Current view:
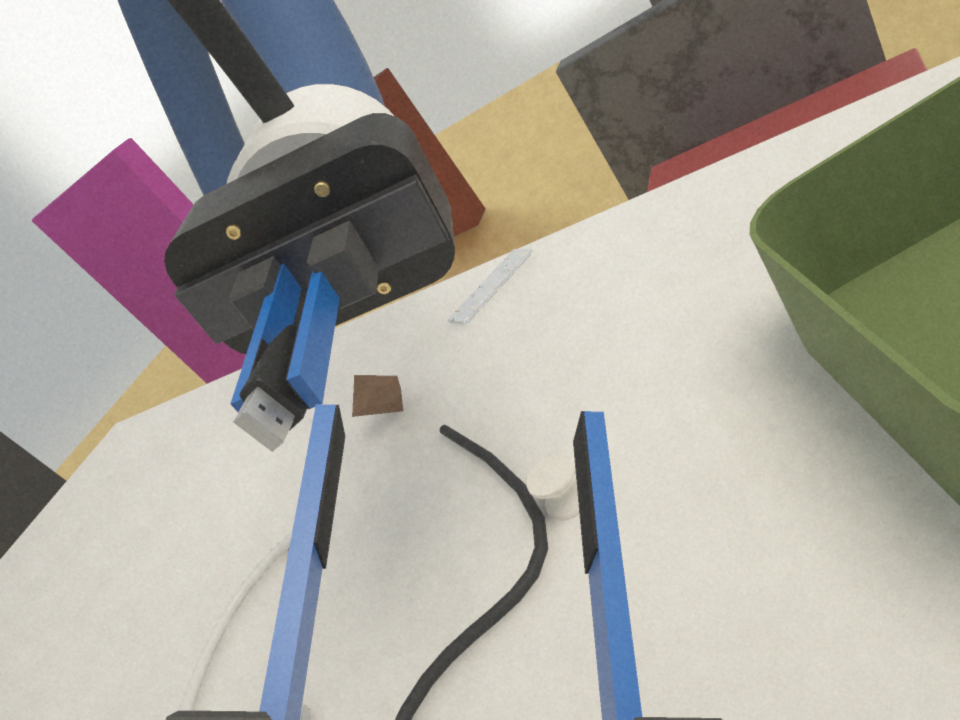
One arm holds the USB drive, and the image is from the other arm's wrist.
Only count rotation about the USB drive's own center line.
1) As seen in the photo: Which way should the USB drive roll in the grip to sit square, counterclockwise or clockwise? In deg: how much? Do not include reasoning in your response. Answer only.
Clockwise, 19°

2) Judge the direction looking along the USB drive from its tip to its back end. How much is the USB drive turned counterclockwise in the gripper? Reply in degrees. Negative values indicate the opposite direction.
+19

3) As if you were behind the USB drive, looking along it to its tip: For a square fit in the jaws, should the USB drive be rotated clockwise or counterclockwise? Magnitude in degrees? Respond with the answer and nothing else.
Counterclockwise, 19°
